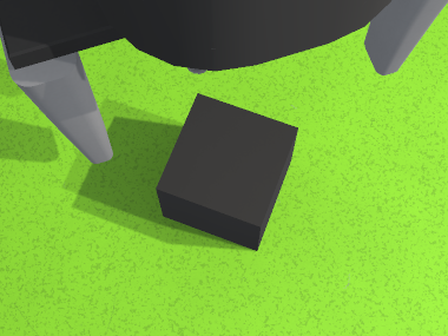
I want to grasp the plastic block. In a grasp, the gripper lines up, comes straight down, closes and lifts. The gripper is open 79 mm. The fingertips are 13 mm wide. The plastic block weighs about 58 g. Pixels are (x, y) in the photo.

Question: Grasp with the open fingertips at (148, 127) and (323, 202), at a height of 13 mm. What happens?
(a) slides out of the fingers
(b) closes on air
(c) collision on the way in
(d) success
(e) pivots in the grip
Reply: d
